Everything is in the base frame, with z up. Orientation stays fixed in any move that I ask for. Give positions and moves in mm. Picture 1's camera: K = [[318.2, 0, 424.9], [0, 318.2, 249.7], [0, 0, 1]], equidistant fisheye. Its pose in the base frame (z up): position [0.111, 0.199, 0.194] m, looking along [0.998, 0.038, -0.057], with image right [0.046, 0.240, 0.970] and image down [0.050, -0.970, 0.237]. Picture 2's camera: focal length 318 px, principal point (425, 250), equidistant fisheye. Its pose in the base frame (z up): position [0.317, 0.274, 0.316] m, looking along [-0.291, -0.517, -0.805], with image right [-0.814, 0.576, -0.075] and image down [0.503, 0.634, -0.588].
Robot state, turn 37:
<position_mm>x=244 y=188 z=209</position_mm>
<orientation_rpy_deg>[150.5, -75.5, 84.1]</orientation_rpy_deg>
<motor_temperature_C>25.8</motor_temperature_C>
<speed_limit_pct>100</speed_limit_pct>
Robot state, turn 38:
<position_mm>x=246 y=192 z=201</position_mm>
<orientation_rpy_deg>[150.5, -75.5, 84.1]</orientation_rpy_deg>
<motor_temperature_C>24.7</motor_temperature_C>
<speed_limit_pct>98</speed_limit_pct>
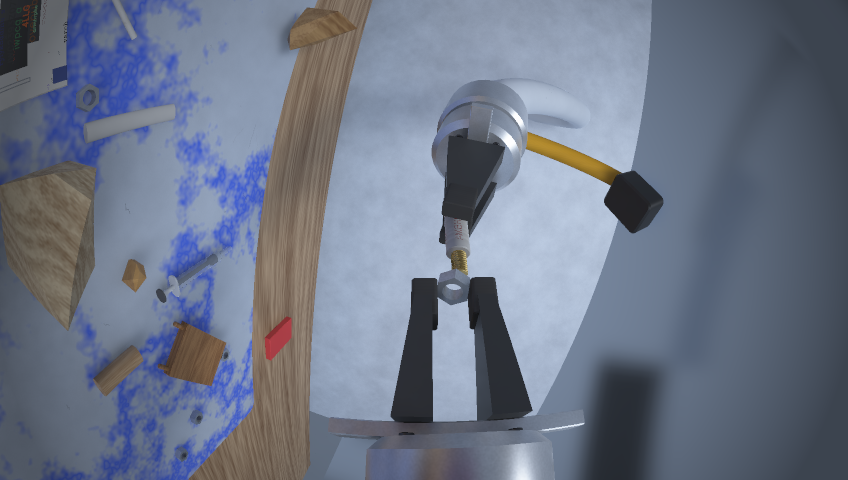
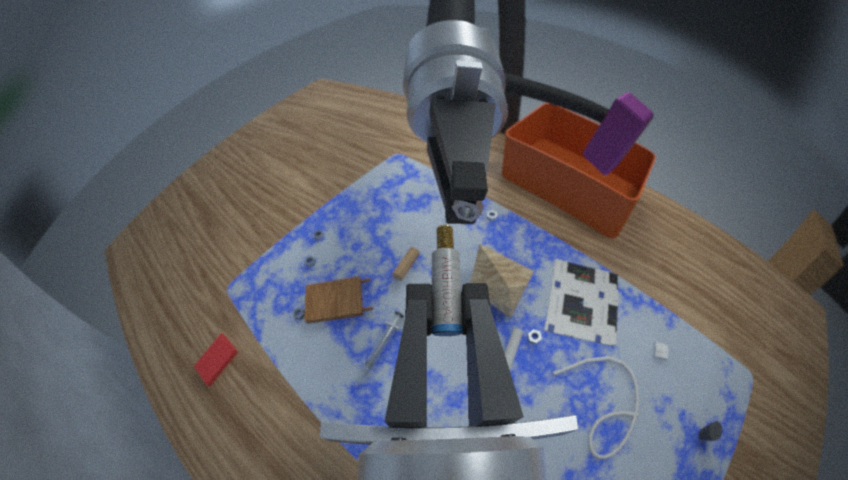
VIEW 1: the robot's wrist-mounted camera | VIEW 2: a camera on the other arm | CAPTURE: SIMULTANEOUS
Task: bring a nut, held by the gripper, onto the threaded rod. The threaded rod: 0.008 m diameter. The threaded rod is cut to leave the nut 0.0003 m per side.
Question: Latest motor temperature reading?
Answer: 24.7 C
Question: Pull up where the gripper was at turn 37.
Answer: x=244 y=188 z=209
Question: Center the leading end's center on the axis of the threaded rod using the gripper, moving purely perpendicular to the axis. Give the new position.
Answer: x=255 y=187 z=206
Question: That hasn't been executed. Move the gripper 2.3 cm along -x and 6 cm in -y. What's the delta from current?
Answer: x=-23 y=-60 z=0
